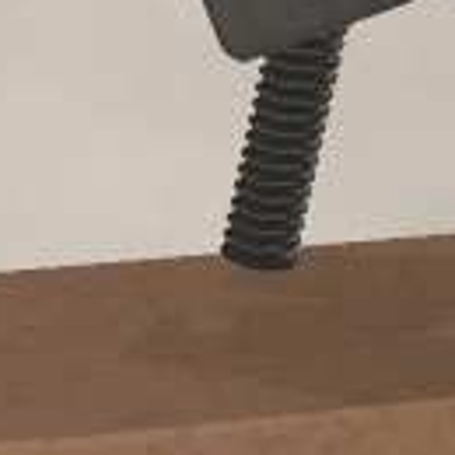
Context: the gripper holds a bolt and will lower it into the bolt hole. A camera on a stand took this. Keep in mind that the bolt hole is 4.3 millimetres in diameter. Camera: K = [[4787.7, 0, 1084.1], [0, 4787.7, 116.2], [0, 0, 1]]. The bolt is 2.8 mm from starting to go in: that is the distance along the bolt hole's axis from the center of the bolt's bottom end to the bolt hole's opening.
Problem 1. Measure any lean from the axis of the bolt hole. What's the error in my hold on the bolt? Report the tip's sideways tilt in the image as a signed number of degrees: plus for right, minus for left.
-10°

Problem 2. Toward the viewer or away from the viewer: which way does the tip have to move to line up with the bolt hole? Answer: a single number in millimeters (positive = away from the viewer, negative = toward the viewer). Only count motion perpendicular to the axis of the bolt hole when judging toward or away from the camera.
-1.8

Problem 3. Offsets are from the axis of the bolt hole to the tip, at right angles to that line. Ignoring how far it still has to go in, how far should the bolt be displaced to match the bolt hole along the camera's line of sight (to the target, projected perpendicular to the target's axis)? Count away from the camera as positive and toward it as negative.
-1.8 mm

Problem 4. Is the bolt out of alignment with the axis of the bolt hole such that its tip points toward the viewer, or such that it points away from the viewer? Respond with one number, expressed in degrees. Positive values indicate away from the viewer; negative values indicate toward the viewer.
3

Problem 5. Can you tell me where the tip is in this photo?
(256, 259)

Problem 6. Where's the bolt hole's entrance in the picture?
(201, 321)

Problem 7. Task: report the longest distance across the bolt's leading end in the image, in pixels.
78

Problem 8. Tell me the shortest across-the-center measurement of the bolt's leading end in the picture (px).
22

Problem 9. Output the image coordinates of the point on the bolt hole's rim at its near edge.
(200, 332)

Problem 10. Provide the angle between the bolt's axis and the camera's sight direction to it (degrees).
73

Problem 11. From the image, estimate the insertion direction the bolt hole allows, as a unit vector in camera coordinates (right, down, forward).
[-0.07, 0.98, 0.21]

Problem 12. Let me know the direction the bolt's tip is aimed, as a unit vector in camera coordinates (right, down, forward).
[-0.25, 0.94, 0.22]

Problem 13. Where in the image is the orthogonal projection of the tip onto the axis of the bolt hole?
(202, 267)

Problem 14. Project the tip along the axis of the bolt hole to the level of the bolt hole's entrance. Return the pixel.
(255, 313)
